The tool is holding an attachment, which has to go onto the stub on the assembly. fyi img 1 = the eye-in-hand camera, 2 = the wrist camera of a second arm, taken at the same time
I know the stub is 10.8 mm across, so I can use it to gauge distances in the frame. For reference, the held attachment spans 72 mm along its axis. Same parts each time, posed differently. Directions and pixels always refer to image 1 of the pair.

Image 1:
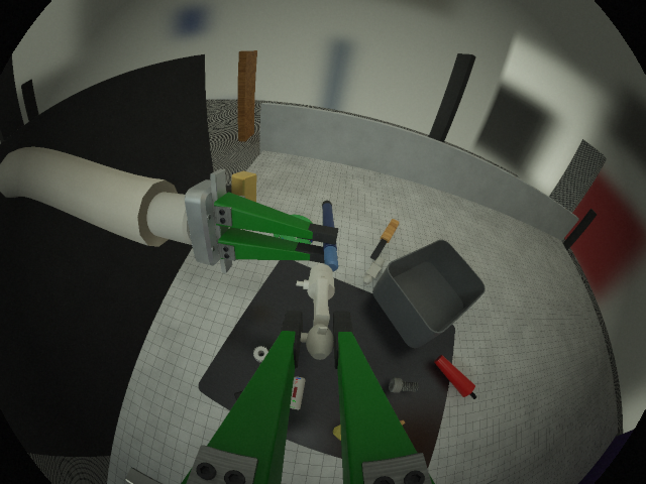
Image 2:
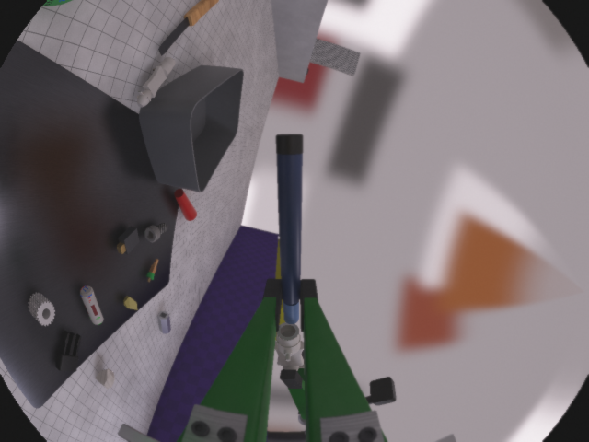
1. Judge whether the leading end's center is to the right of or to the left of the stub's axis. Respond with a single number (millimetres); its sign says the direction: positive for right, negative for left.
-7.9
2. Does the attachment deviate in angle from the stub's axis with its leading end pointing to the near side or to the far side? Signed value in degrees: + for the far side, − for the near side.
+1
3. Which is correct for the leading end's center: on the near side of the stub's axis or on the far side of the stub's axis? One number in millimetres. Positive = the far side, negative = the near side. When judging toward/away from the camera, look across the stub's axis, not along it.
+1.1

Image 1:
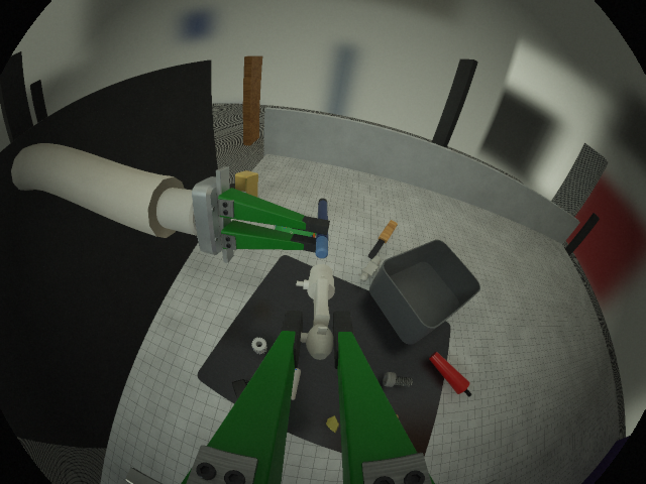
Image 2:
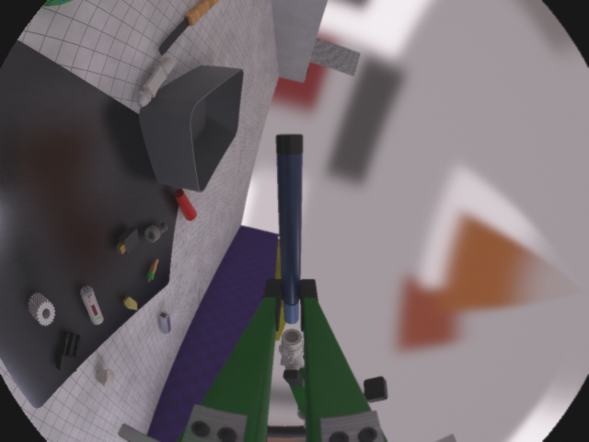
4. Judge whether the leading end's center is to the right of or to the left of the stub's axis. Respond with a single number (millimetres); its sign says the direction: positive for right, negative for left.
0.0
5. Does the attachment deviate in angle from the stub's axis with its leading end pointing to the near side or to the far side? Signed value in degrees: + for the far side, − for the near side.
0
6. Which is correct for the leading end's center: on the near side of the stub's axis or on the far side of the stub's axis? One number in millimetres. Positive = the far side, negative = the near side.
0.0

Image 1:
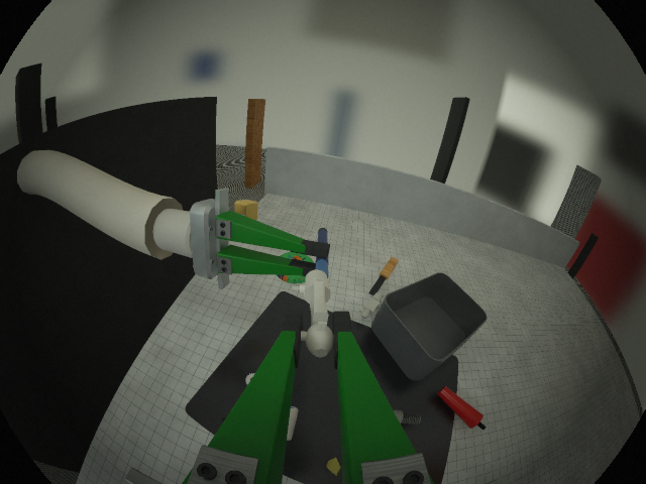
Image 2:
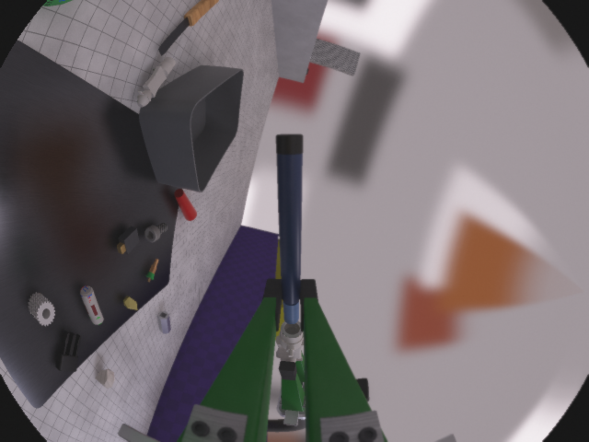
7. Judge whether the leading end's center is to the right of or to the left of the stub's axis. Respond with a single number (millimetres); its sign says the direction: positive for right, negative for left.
-4.0
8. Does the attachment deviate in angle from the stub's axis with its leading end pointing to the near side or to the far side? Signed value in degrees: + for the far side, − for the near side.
-4
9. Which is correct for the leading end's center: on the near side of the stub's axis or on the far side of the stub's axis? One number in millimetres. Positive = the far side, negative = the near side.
-0.9

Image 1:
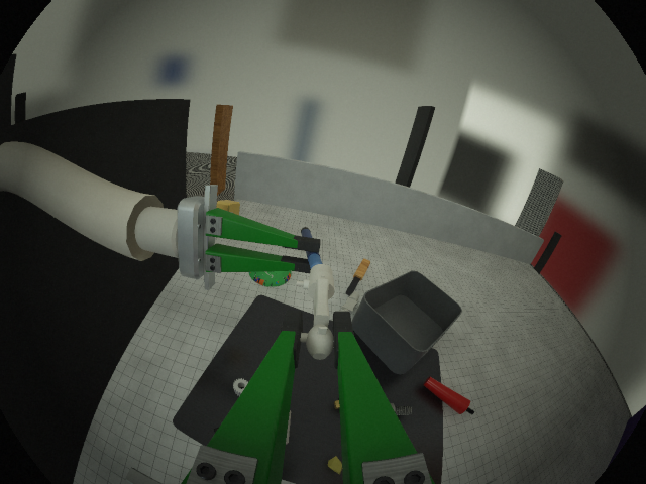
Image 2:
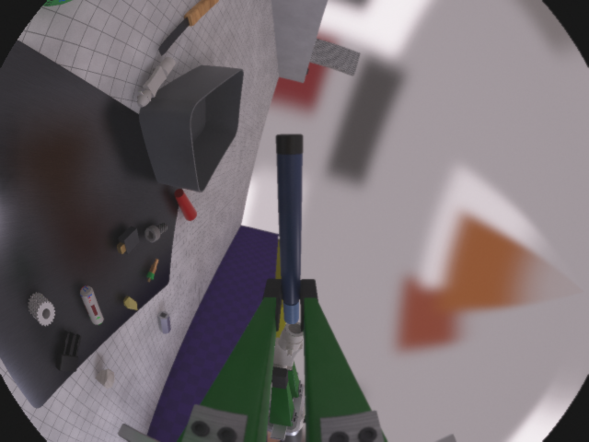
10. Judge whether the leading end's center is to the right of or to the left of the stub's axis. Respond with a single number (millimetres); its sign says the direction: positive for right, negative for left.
+2.0
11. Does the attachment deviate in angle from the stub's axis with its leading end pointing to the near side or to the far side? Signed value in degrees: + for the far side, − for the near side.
-11
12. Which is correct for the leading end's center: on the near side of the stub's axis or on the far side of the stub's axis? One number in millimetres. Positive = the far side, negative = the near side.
-2.4
